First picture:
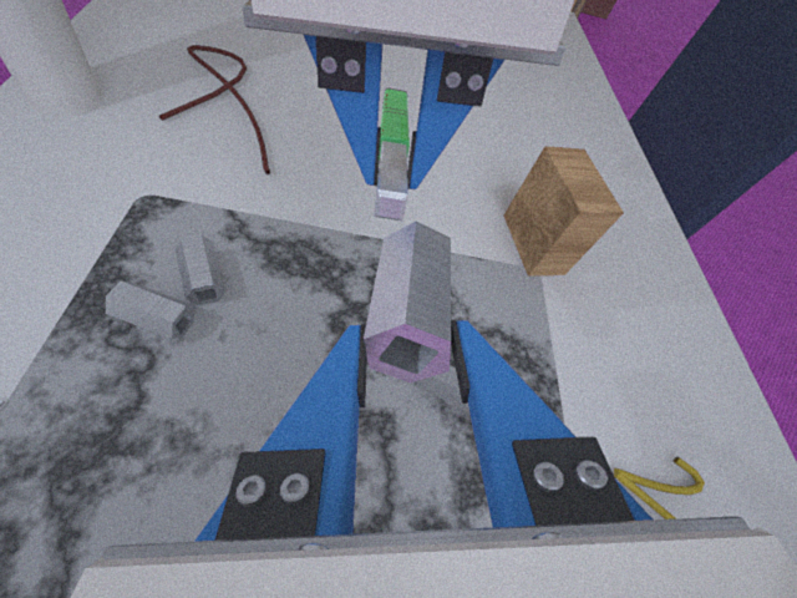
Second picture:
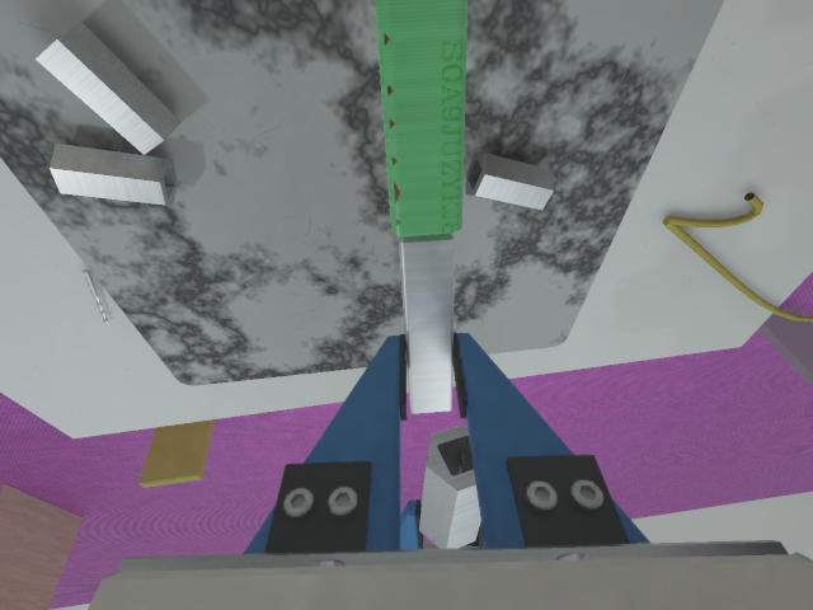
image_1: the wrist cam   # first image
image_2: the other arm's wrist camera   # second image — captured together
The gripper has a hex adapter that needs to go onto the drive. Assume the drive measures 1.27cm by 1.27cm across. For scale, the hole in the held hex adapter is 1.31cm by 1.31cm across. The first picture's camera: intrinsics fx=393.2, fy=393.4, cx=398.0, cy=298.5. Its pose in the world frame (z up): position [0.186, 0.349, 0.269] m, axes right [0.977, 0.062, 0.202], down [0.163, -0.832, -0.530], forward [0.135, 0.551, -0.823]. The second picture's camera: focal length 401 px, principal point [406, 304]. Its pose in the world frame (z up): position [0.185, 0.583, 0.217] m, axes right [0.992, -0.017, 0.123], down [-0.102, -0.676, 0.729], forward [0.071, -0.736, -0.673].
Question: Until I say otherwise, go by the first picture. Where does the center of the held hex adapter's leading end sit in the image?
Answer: [417, 252]
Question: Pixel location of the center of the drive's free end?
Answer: [390, 208]
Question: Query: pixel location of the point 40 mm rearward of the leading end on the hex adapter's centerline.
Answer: [409, 337]
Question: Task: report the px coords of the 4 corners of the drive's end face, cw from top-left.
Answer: [379, 194], [405, 198], [400, 221], [376, 217]
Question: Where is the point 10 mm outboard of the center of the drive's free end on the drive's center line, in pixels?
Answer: [389, 220]
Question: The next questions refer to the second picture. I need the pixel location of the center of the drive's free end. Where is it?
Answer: [429, 401]
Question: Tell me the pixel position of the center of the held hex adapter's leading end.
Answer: [460, 454]
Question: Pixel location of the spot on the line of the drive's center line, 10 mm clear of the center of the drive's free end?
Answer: [430, 423]
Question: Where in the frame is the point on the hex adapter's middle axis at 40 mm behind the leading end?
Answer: [449, 511]
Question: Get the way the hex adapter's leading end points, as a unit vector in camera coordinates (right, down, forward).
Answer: [0.03, -0.81, -0.59]
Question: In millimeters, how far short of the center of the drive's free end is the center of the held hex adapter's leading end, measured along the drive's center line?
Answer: 28.2 mm
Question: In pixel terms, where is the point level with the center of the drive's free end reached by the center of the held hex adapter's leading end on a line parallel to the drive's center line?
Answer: [462, 397]
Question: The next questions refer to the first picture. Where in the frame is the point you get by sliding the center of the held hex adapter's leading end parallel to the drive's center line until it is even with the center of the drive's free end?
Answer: [415, 213]
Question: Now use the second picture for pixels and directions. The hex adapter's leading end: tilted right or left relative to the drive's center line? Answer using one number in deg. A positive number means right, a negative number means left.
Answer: 5
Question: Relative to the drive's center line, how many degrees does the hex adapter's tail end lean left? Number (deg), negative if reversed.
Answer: 5
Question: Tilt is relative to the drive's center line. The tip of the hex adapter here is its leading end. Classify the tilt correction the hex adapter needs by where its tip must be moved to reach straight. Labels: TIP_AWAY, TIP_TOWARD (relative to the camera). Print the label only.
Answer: TIP_AWAY
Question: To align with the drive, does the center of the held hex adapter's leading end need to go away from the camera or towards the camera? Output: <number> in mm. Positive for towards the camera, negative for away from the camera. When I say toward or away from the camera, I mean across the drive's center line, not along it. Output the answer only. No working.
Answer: 2.4
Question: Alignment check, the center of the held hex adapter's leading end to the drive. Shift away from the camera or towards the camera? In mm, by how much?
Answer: towards, 2.4 mm
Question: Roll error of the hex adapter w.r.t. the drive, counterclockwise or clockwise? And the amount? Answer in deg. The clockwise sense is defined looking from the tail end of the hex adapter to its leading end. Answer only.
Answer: clockwise, 17 degrees
